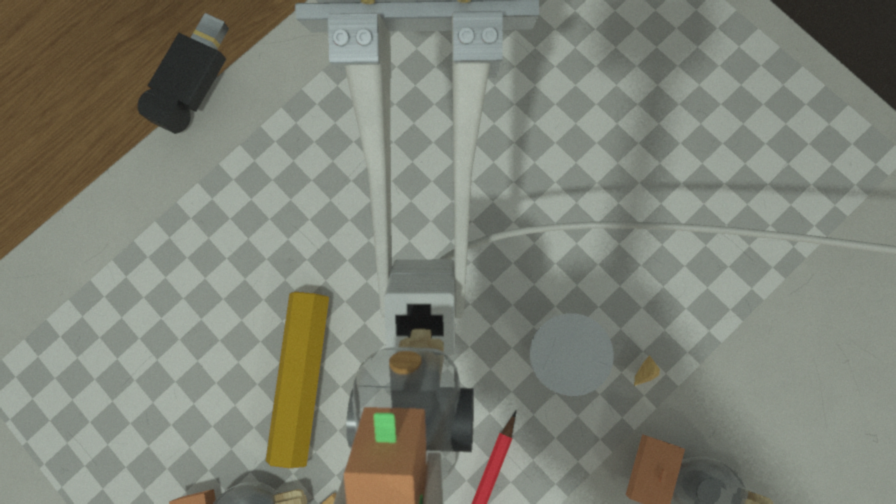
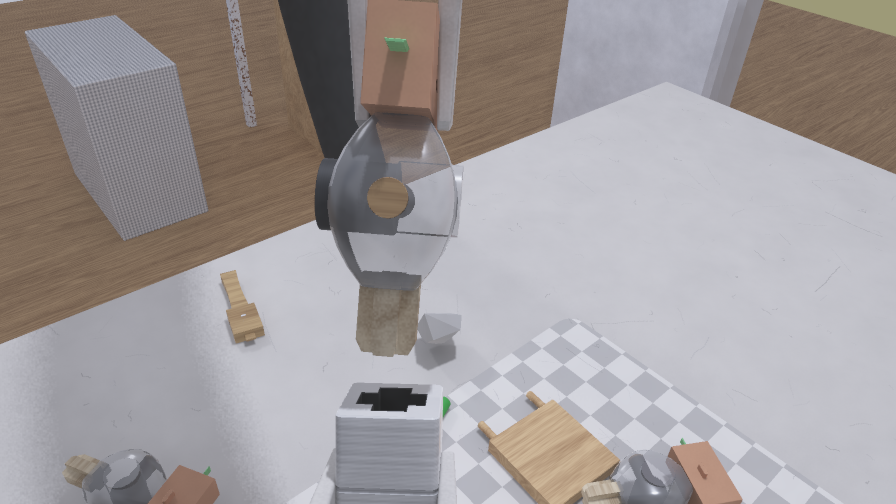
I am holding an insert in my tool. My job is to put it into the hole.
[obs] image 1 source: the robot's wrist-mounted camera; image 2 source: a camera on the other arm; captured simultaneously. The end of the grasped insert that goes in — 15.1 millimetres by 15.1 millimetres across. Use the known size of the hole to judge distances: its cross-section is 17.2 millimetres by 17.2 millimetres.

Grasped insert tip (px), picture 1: (423, 344)
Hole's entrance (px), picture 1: (419, 325)
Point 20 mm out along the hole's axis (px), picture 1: (415, 352)
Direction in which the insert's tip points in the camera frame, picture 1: [0.08, -0.42, 0.90]
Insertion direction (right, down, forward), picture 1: [0.02, -0.35, 0.94]
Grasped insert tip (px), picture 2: (385, 351)
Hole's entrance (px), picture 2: (392, 398)
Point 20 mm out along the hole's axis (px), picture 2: (393, 323)
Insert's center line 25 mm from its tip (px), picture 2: (393, 255)
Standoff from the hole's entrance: 12.2 mm
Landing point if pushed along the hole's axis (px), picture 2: (385, 397)
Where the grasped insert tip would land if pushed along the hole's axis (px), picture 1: (425, 328)

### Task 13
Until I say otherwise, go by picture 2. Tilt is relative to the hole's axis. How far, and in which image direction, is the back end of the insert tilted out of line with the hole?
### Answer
3.8° to the right

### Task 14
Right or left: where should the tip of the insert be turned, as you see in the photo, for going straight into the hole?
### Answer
right

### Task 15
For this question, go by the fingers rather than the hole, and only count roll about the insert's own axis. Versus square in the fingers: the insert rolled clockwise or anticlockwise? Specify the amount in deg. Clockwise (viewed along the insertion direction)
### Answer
0.1° anticlockwise

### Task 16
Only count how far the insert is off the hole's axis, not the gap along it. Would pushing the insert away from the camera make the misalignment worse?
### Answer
Yes

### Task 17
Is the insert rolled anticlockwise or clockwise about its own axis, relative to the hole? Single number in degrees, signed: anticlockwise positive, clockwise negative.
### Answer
-0.2

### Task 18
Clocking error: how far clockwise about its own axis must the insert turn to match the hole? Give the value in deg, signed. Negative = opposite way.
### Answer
-0.2
